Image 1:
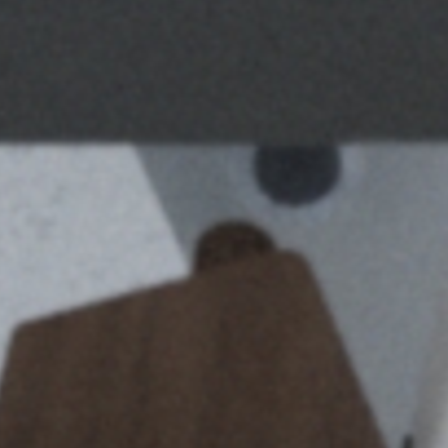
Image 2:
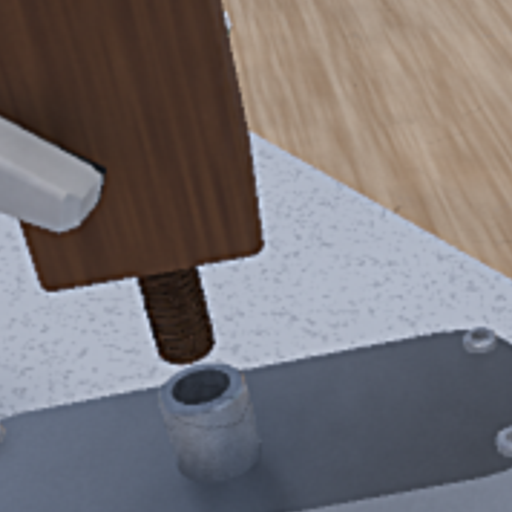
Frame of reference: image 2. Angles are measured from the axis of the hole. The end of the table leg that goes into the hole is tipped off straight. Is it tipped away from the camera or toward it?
away

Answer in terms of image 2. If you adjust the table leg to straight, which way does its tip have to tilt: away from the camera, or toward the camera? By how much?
Toward the camera, 8.5 degrees

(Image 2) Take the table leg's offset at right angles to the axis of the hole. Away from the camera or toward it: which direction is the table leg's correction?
Away from the camera.
